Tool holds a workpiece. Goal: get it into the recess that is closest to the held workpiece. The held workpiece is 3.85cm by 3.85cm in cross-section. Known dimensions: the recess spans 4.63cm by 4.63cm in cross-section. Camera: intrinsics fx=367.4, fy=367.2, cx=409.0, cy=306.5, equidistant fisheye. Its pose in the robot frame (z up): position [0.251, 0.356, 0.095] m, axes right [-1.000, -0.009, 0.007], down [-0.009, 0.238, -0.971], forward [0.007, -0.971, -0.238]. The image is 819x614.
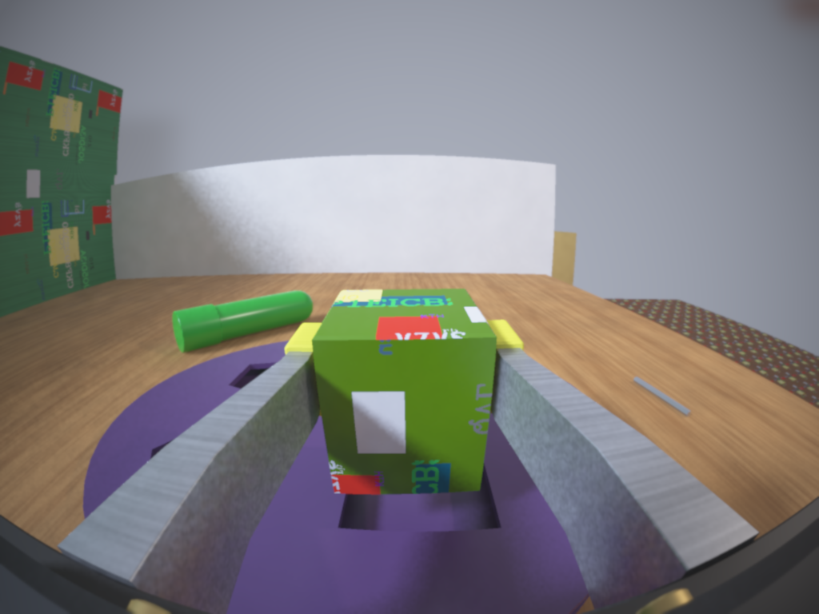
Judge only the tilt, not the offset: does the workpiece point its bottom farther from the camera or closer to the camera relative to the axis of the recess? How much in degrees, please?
Farther, 3.6 degrees
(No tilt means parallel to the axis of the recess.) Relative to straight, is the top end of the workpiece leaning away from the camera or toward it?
It leans 3.6 degrees toward the camera.
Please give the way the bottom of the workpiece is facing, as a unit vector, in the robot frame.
[-0.02, -0.06, -1.00]
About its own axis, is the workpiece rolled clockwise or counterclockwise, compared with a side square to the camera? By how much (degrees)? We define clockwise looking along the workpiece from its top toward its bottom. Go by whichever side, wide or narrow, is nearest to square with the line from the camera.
0.0 degrees
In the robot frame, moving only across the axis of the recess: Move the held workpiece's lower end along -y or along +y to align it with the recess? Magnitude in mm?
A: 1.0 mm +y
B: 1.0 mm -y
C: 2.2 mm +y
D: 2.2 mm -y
D
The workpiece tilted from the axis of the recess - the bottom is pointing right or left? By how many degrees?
Right, 0.9 degrees
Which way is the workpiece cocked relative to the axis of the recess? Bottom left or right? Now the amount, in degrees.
Right, 0.9 degrees
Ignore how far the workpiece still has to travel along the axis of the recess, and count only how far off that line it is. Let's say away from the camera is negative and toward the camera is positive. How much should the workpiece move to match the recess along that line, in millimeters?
-2.2 mm
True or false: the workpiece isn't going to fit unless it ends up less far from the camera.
False
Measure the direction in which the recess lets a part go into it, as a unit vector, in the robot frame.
[0.00, 0.00, -1.00]
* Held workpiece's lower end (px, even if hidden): (406, 451)
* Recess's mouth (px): (419, 480)
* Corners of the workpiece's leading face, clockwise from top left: (352, 417), (458, 415), (476, 490), (337, 493)
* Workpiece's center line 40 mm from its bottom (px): (404, 329)
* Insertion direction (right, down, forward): [-0.01, 0.97, 0.24]
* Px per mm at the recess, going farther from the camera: 1.9
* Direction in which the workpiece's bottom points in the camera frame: [0.01, 0.95, 0.30]
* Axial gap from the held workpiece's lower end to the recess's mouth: 13.9 mm
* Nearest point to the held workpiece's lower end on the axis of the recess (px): (419, 447)
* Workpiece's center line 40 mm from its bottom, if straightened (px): (406, 326)
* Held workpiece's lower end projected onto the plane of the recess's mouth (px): (406, 484)
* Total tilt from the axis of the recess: 3.7 degrees
